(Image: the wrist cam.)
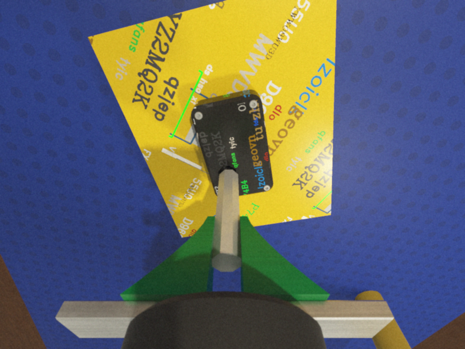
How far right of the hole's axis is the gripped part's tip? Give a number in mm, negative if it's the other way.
1.0

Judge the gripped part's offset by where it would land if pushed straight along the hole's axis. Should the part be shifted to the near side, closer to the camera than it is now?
No

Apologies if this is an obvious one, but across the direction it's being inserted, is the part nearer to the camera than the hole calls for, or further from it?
nearer

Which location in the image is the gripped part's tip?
(228, 177)

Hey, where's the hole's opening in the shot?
(227, 173)

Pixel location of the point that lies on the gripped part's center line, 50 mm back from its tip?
(227, 232)

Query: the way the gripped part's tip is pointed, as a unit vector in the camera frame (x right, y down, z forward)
[0.00, -0.53, 0.85]

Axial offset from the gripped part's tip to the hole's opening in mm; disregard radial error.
7.6 mm

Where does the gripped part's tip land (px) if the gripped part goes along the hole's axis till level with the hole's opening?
(228, 171)

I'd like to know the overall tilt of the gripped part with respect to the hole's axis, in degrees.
0°
